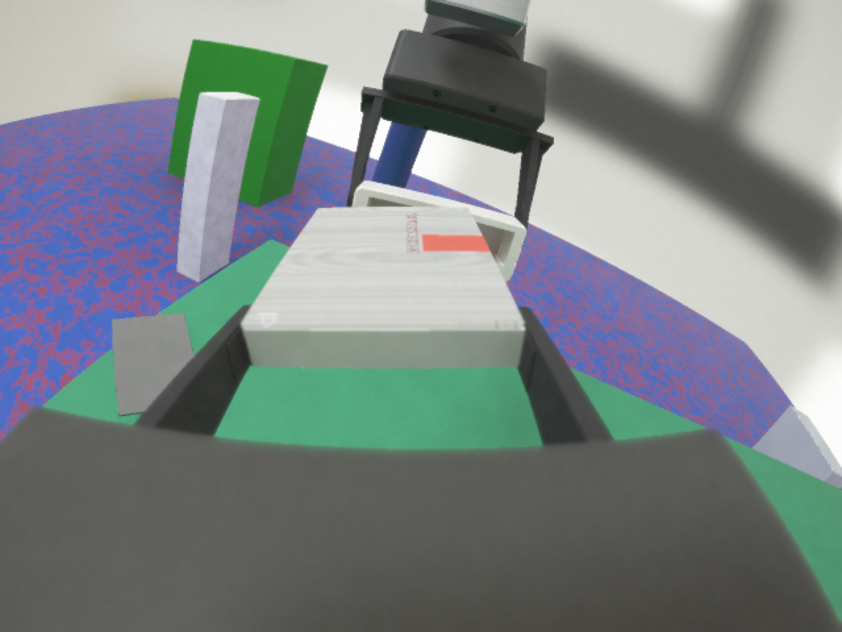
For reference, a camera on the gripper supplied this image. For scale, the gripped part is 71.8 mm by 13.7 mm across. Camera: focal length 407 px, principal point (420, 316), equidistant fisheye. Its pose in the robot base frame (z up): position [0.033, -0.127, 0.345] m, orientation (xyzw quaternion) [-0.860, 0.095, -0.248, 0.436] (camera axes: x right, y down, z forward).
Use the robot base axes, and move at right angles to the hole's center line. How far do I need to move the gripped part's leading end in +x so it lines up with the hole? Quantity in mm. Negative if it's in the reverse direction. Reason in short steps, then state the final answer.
Move right ≈ 22.7 mm, along [0.86, -0.37, 0.34]
Move down in the image ≈ 9.0 mm, along [0.28, -0.22, -0.94]
x: 22.7 × 0.86 + 9.0 × 0.28 = 22.0 mm
Final answer: 22.0
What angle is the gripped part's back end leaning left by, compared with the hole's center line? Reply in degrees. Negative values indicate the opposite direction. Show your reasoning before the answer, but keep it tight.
Leading end at (393, 219)
50 mm back along its center line: (388, 259)
If it were straight, that would be at (385, 251)
The difference has a component of 3.2 px right
At about 2.71 px/mm, that's 3.2 / 2.71 = 1.2 mm
Its back end leans asin(1.2 / 50) = 1° that way, so its leading end points left
Final answer: -1
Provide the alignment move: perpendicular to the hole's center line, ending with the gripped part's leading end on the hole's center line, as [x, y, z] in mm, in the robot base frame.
[22.1, -10.4, -0.6]
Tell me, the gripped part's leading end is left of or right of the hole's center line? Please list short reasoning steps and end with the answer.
Leading end at (393, 219), hole at (439, 231)
Gap along the axis ≈ 10.5 mm
Pushed straight in, it lands at (394, 214)
Its miss has a component of 44.7 px left
Scale that way ≈ 1.97 px/mm
Offset = 44.7 / 1.97 = 22.7 mm
Final answer: Left
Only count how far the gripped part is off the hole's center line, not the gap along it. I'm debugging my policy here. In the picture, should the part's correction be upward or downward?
Downward
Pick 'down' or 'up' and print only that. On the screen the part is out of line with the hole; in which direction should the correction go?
down
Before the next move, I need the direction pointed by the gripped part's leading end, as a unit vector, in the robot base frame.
[0.38, 0.92, -0.03]
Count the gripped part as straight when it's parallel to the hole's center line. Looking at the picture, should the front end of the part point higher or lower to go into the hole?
lower
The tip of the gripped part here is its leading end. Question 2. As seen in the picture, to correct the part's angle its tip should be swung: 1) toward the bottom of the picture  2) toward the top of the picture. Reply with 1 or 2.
1
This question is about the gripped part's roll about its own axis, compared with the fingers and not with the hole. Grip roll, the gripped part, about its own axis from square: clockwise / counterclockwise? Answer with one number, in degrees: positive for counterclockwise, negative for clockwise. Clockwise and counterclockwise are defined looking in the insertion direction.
0
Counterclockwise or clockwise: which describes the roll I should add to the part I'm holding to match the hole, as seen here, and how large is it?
Clockwise, 13°.
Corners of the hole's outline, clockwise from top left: (368, 196), (515, 232), (504, 266), (361, 232)
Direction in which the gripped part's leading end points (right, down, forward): [-0.03, -0.51, 0.86]
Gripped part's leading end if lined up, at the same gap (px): (440, 237)
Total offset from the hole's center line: 24.5 mm
